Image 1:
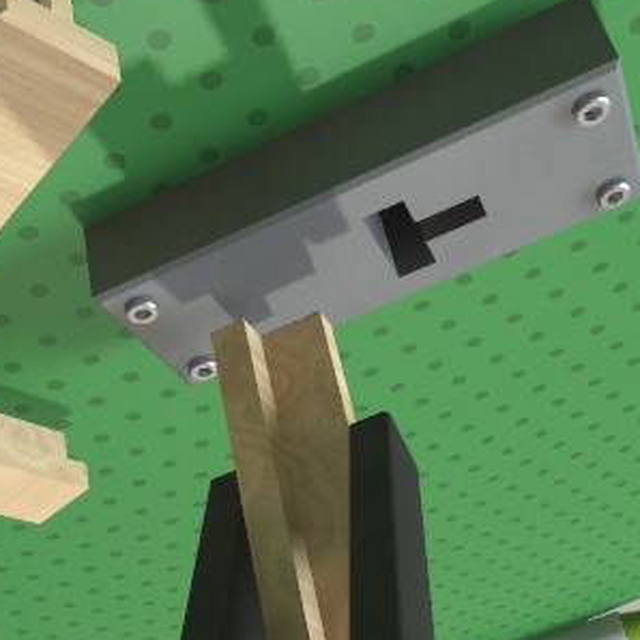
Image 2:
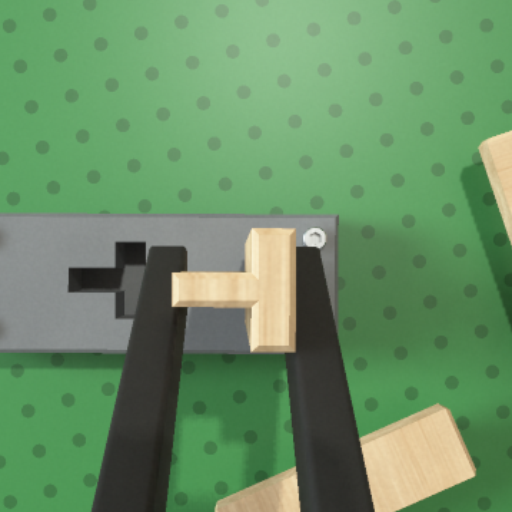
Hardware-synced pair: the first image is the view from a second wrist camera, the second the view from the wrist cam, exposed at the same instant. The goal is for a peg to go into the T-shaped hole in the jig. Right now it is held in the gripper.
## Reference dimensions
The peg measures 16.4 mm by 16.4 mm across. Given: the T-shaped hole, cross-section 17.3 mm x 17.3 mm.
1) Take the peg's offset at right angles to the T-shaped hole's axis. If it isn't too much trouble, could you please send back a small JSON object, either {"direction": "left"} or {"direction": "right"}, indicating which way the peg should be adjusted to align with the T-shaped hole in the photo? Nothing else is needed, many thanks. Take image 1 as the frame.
{"direction": "right"}
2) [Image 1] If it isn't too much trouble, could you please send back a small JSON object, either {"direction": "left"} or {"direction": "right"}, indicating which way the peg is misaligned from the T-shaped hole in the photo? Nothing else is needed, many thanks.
{"direction": "left"}
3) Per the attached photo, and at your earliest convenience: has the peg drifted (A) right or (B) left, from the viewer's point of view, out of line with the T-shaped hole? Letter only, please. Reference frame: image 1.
B
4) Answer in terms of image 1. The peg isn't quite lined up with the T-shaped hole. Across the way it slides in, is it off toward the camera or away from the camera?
away
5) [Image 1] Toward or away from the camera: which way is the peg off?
Away from the camera
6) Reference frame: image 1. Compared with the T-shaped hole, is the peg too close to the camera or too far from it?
Too far
